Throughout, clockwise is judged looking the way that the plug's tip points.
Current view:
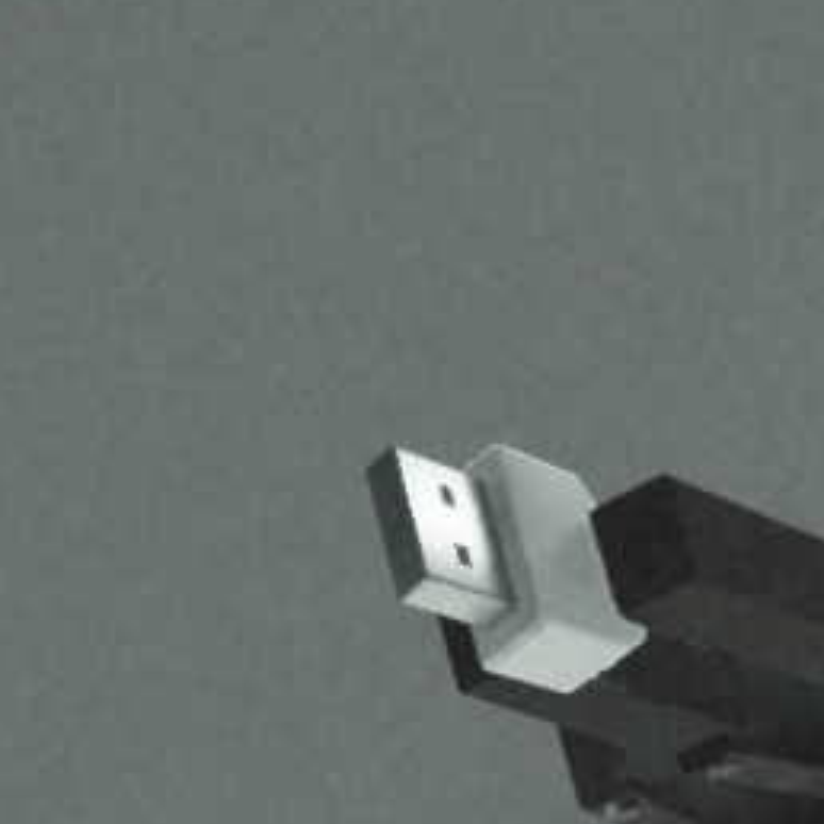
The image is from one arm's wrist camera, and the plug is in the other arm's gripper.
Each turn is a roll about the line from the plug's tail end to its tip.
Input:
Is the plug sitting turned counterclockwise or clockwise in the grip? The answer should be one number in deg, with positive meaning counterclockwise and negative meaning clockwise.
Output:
-4.8
